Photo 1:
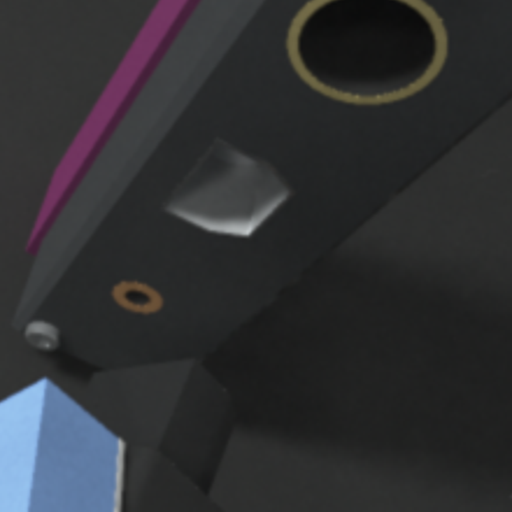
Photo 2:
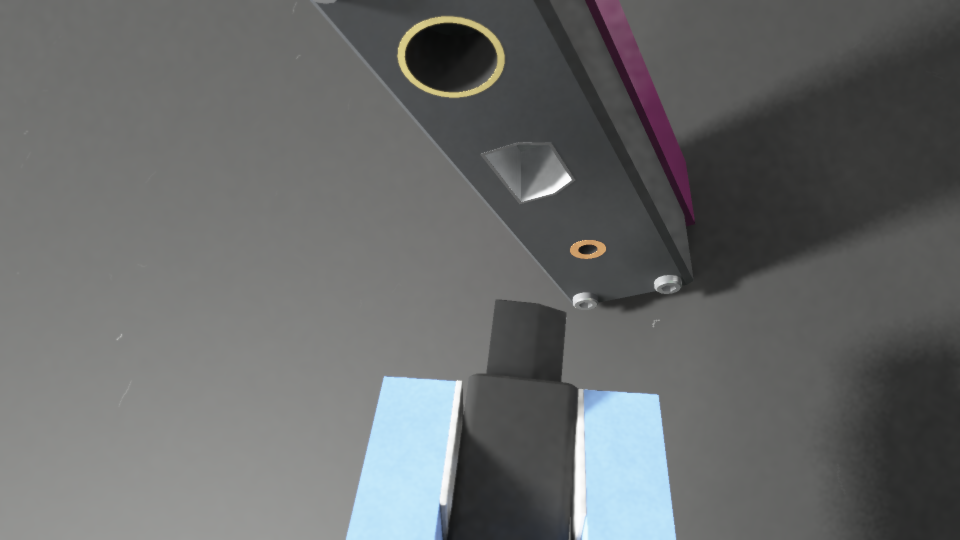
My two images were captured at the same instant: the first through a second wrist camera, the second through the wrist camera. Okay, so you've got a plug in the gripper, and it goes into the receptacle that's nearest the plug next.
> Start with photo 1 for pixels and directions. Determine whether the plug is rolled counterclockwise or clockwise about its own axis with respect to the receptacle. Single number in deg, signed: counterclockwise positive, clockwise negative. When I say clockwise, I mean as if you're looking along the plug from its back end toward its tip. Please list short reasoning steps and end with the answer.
Across its tip, its midline runs from (142, 364) to (200, 421)
Matched to the receptacle, that would run from (130, 369) to (213, 417)
So it's rolled about 26° clockwise
So: -26
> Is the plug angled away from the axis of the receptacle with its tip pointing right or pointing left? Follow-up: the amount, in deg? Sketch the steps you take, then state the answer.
Tip at (172, 393)
10 mm back along its center line: (143, 461)
If it were straight, that would be at (153, 465)
The difference has a component of 11.0 px left
At about 8.45 px/mm, that's 11.0 / 8.45 = 1.3 mm
Its back end leans asin(1.3 / 10) = 7° that way, so its tip points right
So: 7° right
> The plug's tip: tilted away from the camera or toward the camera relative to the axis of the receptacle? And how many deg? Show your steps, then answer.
Tip at (172, 393)
10 mm back along its center line: (143, 461)
If it were straight, that would be at (153, 465)
The difference has a component of 0.5 px toward the camera
At about 3.46 px/mm, that's 0.5 / 3.46 = 0.1 mm
Its back end leans asin(0.1 / 10) = 1° that way, so its tip points away from the camera
So: 1° away
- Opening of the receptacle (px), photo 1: (229, 196)
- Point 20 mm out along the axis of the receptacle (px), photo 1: (201, 312)
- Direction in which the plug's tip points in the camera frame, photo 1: [0.39, -0.76, 0.51]
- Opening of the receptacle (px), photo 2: (531, 171)
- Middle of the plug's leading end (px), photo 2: (529, 320)
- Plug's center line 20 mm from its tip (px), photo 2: (518, 432)
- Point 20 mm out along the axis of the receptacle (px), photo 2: (533, 257)
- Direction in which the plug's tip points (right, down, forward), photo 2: [0.12, -0.90, 0.42]
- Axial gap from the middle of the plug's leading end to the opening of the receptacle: 32.7 mm
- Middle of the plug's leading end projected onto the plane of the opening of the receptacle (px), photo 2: (527, 173)
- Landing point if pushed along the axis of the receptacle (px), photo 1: (222, 194)
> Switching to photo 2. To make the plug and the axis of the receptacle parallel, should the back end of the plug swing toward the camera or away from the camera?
Toward
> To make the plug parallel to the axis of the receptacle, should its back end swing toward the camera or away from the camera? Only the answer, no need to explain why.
Toward
